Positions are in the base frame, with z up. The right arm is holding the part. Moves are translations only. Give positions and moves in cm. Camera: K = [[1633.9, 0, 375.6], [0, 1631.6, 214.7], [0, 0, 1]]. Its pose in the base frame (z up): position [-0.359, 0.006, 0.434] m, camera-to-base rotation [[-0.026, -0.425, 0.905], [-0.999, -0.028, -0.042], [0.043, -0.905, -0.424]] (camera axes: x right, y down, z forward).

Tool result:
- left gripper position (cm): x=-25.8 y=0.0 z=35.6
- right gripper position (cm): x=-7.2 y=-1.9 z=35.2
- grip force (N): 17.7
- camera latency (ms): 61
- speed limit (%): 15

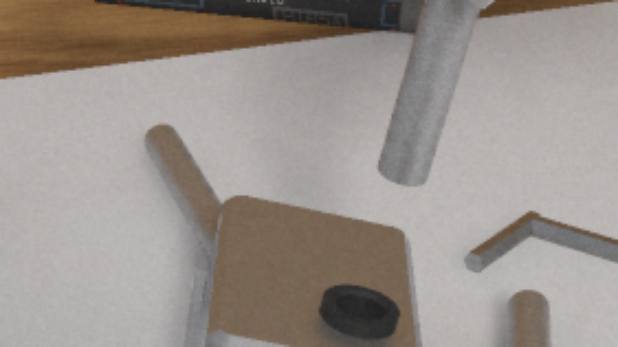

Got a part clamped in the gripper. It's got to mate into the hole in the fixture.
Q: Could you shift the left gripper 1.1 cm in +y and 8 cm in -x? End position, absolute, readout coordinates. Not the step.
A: x=-33.8 y=1.1 z=35.6
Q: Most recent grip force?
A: 17.7 N
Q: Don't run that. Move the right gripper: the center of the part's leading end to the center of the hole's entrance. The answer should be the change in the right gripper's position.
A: x=-0.2 y=0.7 z=-2.9
